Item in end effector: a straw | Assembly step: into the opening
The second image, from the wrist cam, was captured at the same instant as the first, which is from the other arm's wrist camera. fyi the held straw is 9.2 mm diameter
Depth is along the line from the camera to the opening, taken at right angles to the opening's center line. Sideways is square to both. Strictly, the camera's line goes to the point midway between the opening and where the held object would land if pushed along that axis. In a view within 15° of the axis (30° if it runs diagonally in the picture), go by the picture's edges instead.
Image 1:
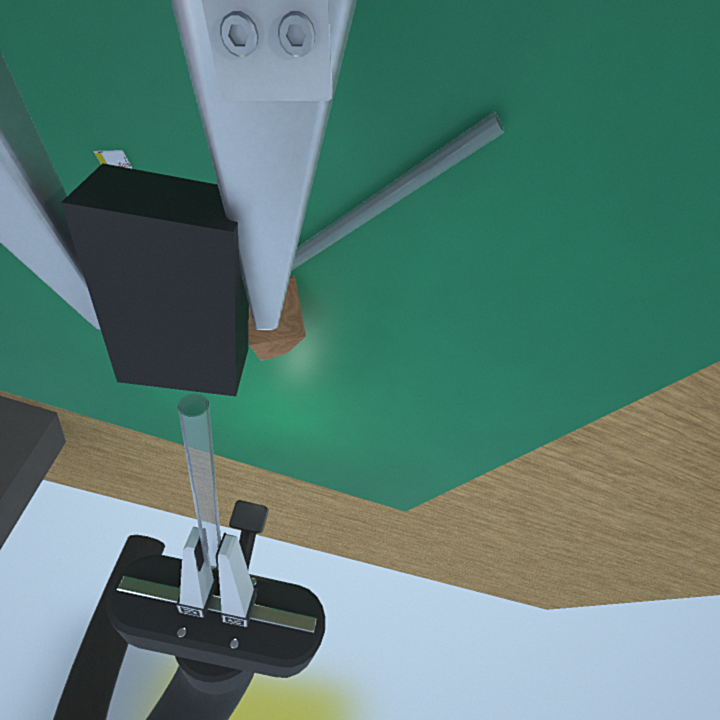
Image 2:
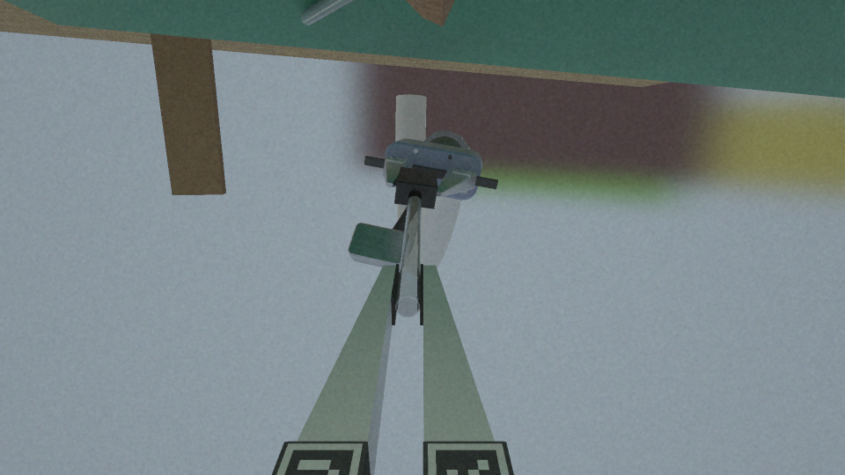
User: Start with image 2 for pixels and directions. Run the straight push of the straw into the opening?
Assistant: Yes. It's lined up and straight, so push it straight in.
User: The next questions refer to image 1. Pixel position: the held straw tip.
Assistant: x=193, y=405
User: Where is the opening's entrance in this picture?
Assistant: x=188, y=368
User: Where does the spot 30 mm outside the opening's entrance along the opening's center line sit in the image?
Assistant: x=196, y=429
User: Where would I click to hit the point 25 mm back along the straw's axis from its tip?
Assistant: x=199, y=448
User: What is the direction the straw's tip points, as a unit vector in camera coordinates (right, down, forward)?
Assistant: [0.19, -0.69, -0.70]
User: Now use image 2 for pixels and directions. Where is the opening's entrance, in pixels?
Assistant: x=415, y=195
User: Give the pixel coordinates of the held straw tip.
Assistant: x=414, y=202
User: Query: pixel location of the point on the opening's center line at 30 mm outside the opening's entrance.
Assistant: x=414, y=208
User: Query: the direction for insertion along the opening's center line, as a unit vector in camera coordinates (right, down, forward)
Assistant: [0.00, -0.38, 0.92]
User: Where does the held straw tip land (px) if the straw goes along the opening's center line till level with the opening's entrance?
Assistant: x=415, y=195
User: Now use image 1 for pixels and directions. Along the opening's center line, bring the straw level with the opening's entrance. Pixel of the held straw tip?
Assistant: x=188, y=368
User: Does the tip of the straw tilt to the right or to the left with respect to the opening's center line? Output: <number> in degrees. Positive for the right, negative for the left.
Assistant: 0
